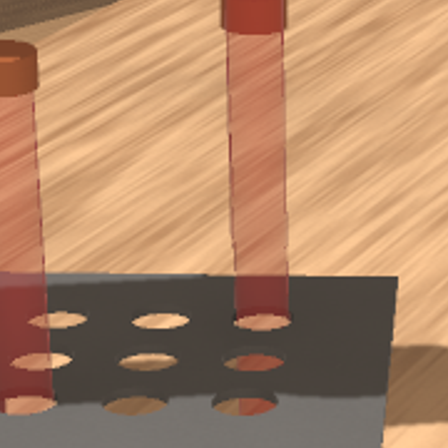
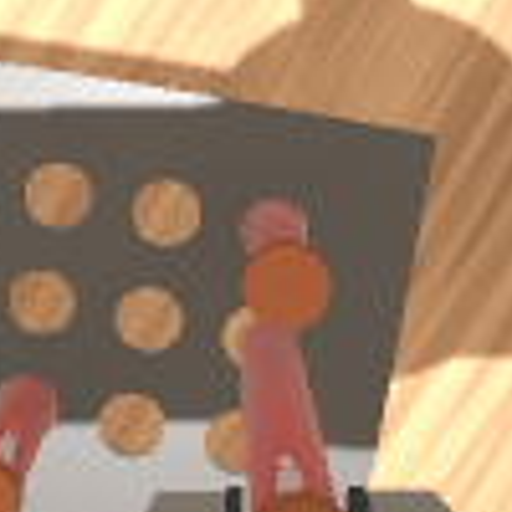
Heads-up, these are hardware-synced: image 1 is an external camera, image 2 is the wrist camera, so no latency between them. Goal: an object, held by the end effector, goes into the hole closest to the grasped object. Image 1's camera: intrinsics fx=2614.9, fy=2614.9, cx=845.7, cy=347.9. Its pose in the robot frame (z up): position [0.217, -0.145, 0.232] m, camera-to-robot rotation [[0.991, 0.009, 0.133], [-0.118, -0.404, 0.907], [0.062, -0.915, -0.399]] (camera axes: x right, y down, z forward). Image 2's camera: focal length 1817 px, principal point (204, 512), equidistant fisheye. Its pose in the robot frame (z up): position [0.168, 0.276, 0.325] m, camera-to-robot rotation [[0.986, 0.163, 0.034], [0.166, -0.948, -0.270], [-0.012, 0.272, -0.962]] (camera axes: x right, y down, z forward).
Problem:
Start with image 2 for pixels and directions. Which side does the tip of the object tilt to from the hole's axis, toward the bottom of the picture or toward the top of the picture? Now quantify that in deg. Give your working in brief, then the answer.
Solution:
Tip at (268, 347)
50 mm back along its center line: (281, 433)
If it were straight, that would be at (278, 431)
The difference has a component of 2.7 px toward the bottom of the picture
At about 8.89 px/mm, that's 2.7 / 8.89 = 0.3 mm
Its back end leans asin(0.3 / 50) = 0° that way
=> 0°
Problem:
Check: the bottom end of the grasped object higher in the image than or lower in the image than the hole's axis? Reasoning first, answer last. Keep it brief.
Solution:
Tip at (268, 347), hole at (256, 338)
Gap along the axis ≈ 17.2 mm
Pushed straight in, it lands at (265, 325)
Its miss has a component of 13.2 px toward the top of the picture
Scale that way ≈ 6.75 px/mm
Offset = 13.2 / 6.75 = 2.0 mm
=> higher
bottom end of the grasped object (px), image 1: (259, 249)
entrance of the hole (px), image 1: (254, 358)
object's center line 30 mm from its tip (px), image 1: (255, 60)
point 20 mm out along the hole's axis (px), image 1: (250, 237)
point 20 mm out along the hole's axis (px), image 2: (258, 365)
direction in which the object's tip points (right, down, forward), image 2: [0.00, -0.28, 0.96]
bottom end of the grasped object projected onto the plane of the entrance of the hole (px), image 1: (262, 352)
